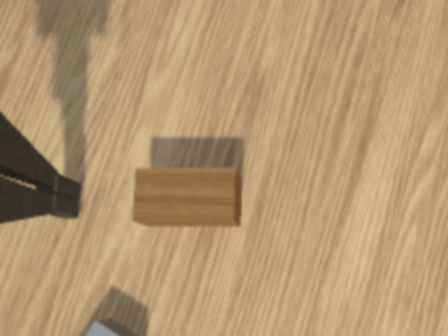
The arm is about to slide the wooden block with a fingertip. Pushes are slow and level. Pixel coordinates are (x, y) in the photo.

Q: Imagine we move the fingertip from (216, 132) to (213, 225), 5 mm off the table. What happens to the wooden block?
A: It slides, and turns clockwise by about 60° (seen from above).
